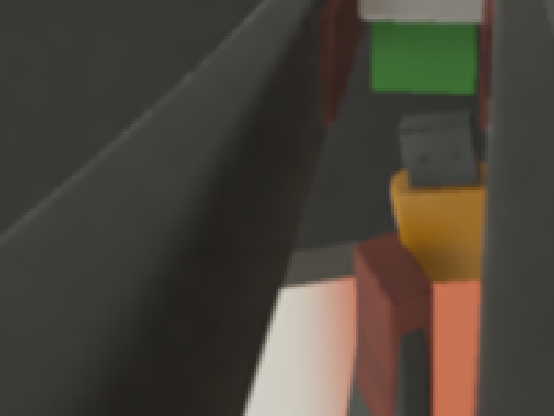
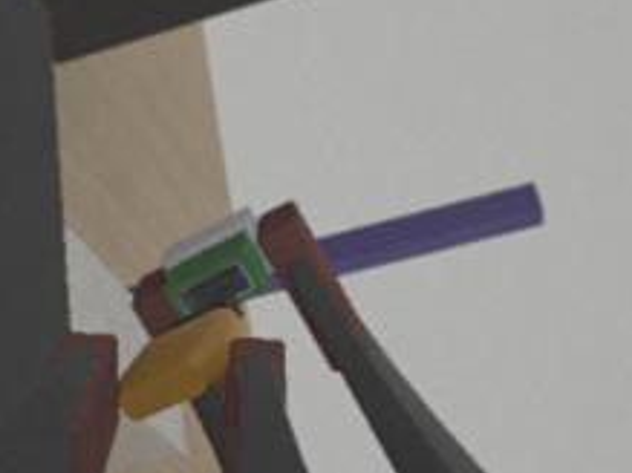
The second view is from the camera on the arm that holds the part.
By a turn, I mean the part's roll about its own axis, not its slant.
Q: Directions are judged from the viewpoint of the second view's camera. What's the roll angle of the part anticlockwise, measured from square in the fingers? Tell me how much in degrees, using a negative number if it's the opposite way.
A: 30
